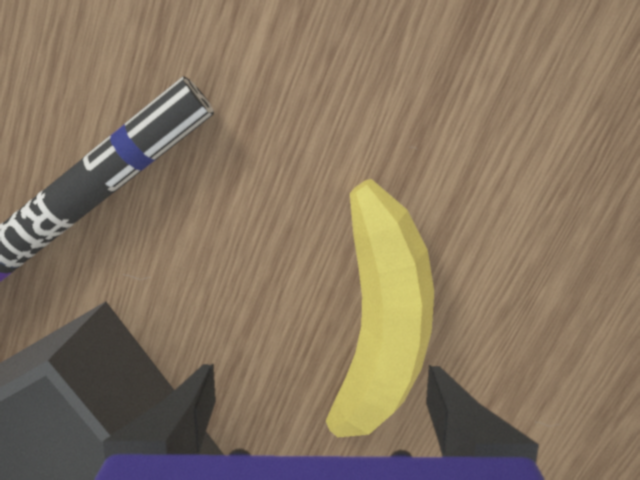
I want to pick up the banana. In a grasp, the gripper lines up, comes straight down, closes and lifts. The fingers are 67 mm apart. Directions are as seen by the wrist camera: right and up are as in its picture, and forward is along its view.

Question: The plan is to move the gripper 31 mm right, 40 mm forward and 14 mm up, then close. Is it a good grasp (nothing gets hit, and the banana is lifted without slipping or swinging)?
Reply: Yes.

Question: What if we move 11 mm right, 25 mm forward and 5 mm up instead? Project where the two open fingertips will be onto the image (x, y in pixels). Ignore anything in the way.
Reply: (259, 350) and (443, 351)

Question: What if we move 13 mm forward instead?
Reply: (222, 371) and (419, 373)

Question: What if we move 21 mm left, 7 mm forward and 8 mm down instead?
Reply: (154, 400) and (357, 402)

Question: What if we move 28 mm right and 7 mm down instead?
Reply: (303, 403) and (515, 404)

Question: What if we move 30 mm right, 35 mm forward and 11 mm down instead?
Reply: (312, 387) and (487, 388)
